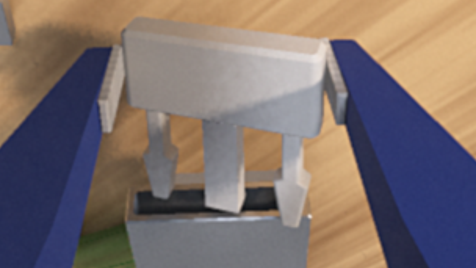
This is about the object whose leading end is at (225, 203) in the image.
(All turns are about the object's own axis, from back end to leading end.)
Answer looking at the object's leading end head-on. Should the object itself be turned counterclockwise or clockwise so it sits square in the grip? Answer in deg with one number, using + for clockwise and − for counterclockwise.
+19
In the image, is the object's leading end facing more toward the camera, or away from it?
away
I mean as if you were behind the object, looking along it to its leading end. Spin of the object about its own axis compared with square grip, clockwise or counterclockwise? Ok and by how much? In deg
clockwise, 19°
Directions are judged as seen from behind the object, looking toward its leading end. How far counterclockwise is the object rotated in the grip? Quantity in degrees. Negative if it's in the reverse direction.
-19
